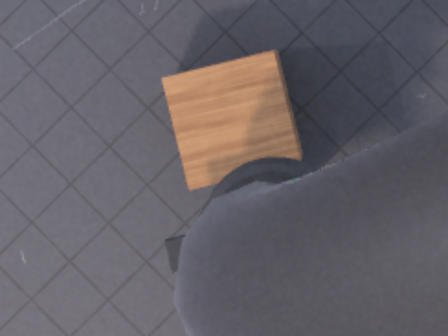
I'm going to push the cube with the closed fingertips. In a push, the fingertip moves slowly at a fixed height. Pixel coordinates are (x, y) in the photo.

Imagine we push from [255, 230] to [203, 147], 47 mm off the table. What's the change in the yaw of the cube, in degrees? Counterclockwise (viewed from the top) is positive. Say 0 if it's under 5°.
-19
